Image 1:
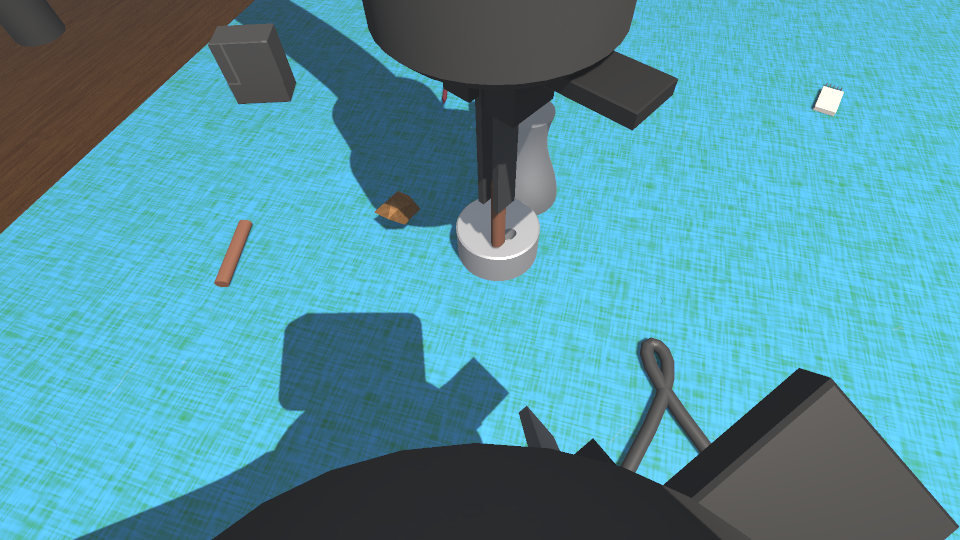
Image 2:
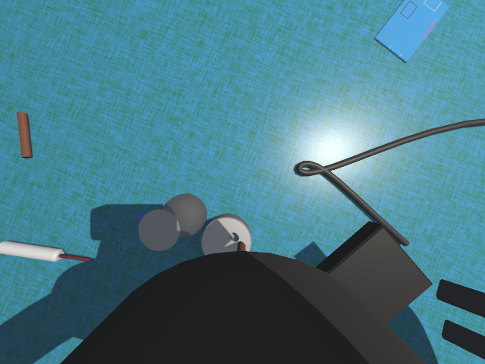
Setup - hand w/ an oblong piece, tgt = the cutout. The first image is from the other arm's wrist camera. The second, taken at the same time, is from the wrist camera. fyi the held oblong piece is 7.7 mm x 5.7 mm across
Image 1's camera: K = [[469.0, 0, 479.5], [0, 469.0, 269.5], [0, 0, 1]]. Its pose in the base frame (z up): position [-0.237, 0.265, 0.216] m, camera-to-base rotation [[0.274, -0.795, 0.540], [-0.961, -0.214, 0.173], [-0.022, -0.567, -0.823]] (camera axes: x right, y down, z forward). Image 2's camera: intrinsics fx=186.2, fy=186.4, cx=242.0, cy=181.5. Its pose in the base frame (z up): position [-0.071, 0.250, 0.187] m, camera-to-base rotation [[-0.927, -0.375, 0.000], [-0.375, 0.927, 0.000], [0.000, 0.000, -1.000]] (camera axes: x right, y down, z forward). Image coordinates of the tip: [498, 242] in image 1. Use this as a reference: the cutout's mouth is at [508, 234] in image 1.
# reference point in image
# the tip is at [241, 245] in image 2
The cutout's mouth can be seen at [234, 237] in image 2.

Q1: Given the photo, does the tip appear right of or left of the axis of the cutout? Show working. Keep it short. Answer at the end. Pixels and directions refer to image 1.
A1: Tip at [498, 242], cutout at [508, 234]
Gap along the axis ≈ 2.3 mm
Pushed straight in, it lands at [497, 244]
Its miss has a component of 10.5 px left
Scale that way ≈ 1.9 px/mm
Offset = 10.5 / 1.9 = 5.5 mm
So: left
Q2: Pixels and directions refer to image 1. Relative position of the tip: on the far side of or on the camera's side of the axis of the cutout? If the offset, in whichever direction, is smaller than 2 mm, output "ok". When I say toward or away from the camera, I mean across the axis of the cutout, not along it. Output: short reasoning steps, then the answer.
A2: Image 1: tip at [498, 242], cutout at [508, 234]
Image 2: tip at [241, 245], cutout at [234, 237]
Let g be the gap along the axis, d the offset away from image 1's camera, and s the offset to the right in image 1
s ≈ -5.5 mm
In image 1 it looks -4.3 mm out along the axis: 0.63 g + 0.78 d + 0.01 s = -4.3
In image 2 it looks 7.2 mm across the axis (right is positive): -1.0 d + 0.01 s = 7.2
Solving: g = 2.2 mm, d = -7.3 mm
So: camera's side
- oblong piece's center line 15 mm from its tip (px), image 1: [498, 223]
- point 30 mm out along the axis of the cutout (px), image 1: [510, 194]
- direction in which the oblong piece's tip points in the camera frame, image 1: [0.02, 0.57, 0.82]
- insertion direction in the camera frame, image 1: [0.02, 0.57, 0.82]
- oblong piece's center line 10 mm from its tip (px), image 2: [241, 249]
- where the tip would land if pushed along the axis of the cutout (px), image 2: [241, 244]
